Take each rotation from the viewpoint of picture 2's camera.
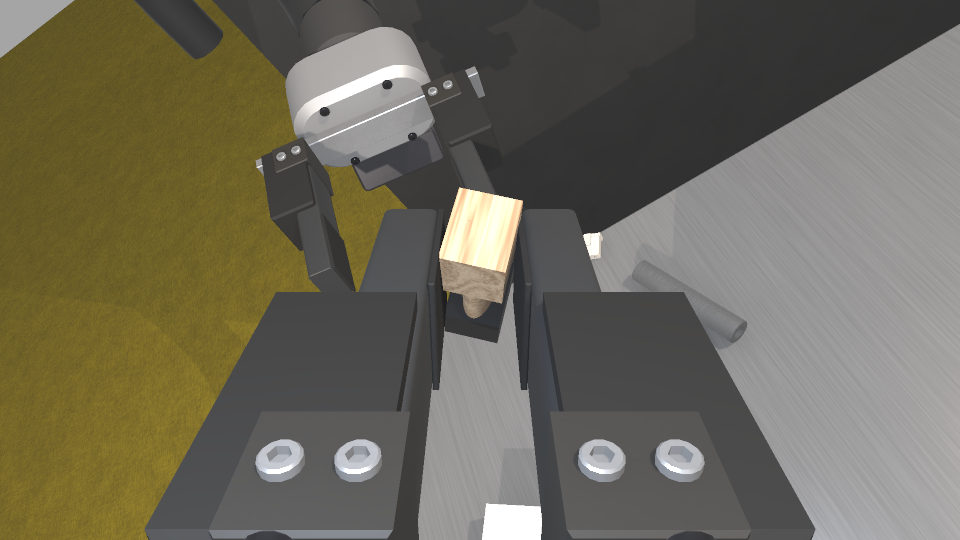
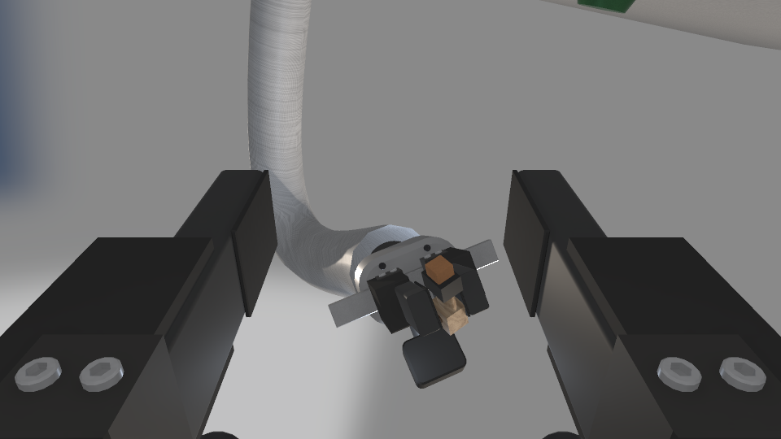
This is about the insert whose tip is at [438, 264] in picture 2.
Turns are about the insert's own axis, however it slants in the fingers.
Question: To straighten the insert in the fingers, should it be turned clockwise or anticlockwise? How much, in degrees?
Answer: 14° clockwise
